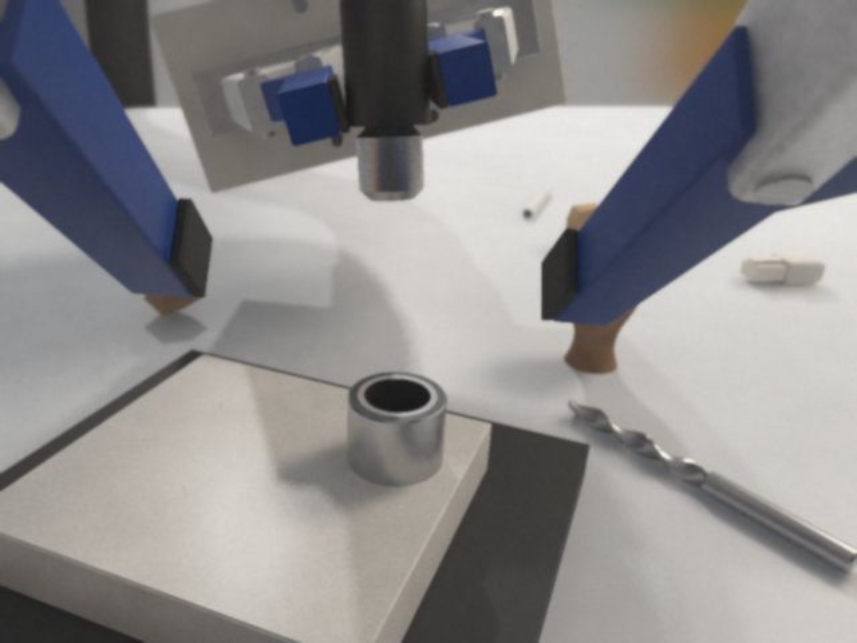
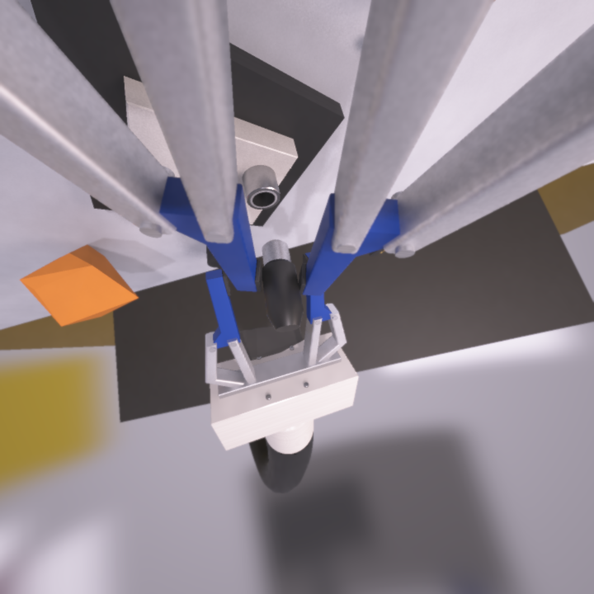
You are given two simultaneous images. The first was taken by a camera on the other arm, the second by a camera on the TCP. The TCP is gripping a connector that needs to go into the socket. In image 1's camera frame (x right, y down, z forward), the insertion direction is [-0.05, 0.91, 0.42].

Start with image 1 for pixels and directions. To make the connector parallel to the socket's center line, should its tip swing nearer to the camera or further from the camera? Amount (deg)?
9° further

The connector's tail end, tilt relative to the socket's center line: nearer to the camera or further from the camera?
further

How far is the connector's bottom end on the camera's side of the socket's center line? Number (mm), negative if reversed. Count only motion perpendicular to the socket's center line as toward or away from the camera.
-15

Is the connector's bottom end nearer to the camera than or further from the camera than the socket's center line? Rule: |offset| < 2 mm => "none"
further

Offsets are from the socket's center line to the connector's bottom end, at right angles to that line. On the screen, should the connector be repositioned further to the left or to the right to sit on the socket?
It should be repositioned further to the right.

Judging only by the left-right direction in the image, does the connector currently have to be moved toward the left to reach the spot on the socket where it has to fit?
No
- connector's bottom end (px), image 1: (392, 198)
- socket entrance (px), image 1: (397, 395)
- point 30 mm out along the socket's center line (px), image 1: (402, 254)
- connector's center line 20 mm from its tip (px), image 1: (387, 93)
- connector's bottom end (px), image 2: (274, 245)
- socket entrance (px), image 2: (263, 199)
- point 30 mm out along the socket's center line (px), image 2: (274, 245)
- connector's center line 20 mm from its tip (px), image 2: (280, 280)
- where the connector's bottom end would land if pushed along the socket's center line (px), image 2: (260, 182)
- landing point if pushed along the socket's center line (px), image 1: (387, 360)

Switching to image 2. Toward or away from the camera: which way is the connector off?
Toward the camera

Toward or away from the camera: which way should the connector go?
Away from the camera
